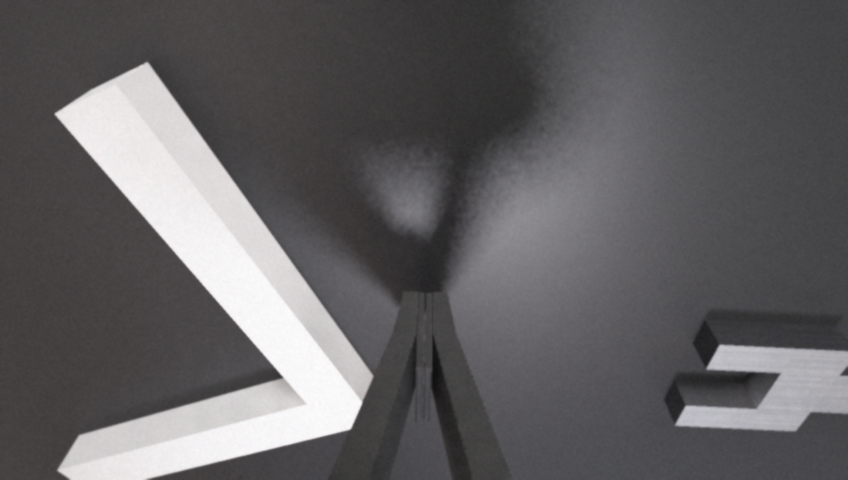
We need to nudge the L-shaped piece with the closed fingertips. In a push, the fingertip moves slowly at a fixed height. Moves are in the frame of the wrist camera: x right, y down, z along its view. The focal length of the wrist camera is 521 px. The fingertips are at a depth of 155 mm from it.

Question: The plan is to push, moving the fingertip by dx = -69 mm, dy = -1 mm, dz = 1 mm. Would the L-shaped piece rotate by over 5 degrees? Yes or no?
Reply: Yes
